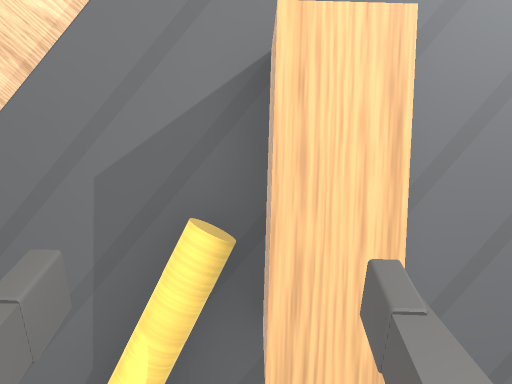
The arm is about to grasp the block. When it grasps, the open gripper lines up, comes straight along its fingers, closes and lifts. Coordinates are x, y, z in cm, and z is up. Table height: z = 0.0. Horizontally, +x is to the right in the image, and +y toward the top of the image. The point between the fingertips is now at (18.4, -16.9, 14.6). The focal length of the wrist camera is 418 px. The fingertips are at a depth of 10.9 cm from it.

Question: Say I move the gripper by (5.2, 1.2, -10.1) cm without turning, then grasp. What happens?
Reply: It's held firmly, and lifts cleanly.

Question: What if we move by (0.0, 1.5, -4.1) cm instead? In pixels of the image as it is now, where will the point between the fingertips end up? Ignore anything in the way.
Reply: (226, 209)

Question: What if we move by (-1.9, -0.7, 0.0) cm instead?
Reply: (143, 311)

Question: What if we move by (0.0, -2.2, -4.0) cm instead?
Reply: (226, 314)

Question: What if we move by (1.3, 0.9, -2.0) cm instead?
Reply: (264, 237)

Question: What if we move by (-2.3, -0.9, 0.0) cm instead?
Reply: (129, 316)

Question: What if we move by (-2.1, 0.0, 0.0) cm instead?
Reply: (133, 283)

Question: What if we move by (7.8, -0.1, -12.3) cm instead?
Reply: (378, 223)

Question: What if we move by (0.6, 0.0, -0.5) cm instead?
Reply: (240, 278)
